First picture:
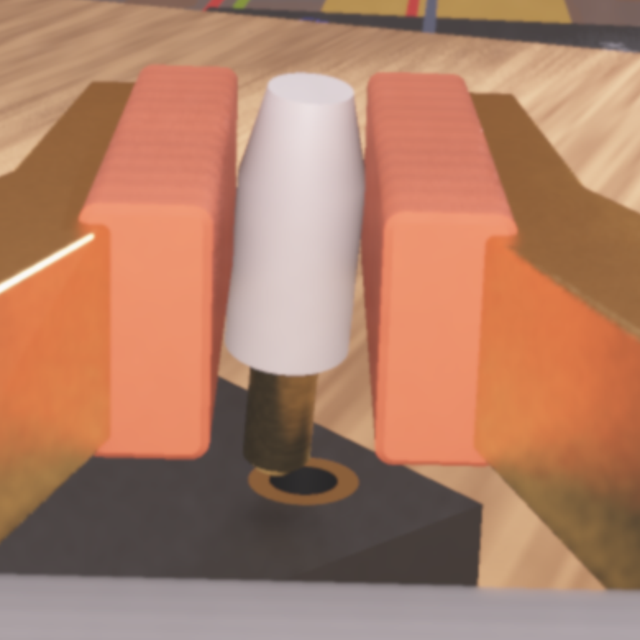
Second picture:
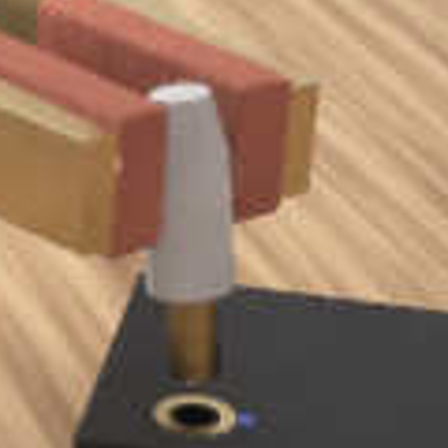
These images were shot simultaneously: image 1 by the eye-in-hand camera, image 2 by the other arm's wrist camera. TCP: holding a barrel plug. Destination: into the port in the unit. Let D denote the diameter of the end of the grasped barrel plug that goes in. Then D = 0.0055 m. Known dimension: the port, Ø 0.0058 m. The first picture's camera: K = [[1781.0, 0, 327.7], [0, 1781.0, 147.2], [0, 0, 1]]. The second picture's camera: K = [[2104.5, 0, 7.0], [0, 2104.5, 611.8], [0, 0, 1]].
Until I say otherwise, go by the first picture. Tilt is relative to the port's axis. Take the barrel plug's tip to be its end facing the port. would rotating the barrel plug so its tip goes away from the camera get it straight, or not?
no
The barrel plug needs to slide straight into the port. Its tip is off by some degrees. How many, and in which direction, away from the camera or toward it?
9 degrees, away from the camera.
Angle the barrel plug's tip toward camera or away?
toward
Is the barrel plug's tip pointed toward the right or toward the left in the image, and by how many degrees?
Toward the left, 3°
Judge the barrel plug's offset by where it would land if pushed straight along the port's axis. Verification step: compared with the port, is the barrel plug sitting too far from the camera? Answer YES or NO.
NO
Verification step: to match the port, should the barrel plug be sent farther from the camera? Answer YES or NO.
YES
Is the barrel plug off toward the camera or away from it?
toward
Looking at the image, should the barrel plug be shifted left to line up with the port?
No
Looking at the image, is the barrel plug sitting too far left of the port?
Yes
